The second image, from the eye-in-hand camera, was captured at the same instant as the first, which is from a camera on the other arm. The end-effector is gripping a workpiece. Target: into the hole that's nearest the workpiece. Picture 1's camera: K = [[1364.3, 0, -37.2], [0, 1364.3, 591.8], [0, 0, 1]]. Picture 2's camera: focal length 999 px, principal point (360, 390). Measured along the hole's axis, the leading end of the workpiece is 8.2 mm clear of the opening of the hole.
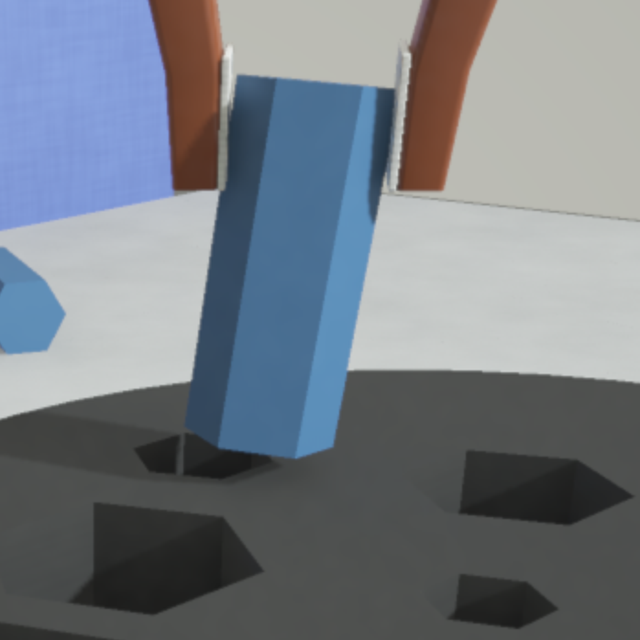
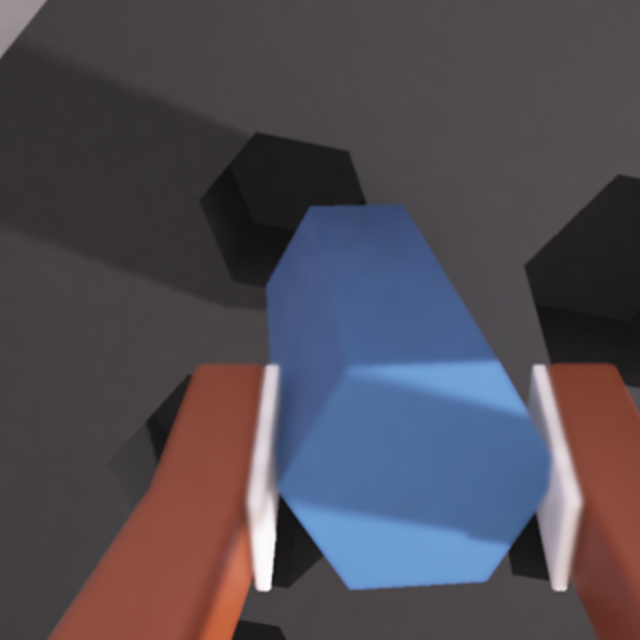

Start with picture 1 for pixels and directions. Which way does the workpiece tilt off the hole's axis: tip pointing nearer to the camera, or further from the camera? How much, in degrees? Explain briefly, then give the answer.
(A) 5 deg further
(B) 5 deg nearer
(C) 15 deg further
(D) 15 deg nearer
If it were straight, the workpiece would be seen about 71° from end-on
It's seen about 76° from end-on
Its back end leans 76 - 71 = 5° further from the camera, so its tip points nearer to the camera
Final answer: B
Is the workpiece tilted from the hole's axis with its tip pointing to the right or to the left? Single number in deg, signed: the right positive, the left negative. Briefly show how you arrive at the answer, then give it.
Tip at (257, 436)
50 mm back along its center line: (296, 211)
If it were straight, that would be at (268, 212)
The difference has a component of 28.7 px to the right
At about 4.81 px/mm, that's 28.7 / 4.81 = 6.0 mm
Its back end leans asin(6.0 / 50) = 7° that way, so its tip points to the left
Final answer: -7
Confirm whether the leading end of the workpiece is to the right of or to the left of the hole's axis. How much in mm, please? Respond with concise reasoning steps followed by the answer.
Tip at (257, 436), hole at (201, 454)
Gap along the axis ≈ 8.2 mm
Pushed straight in, it lands at (256, 470)
Its miss has a component of 54.8 px to the right
Scale that way ≈ 4.34 px/mm
Offset = 54.8 / 4.34 = 12.6 mm
Final answer: 12.6 mm right
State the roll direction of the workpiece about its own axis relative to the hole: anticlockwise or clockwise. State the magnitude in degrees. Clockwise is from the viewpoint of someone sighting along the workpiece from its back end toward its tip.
11 deg anticlockwise
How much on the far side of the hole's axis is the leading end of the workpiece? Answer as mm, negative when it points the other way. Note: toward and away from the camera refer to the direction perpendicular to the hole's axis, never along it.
-10.1
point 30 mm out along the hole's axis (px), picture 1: (205, 330)
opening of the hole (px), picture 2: (288, 218)
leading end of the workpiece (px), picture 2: (356, 282)
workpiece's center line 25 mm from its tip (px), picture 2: (371, 329)
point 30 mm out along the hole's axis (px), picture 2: (274, 277)
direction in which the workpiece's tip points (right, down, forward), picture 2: [-0.10, -0.40, 0.91]
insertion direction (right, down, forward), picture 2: [0.02, -0.47, 0.88]
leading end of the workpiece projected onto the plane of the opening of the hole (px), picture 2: (357, 267)
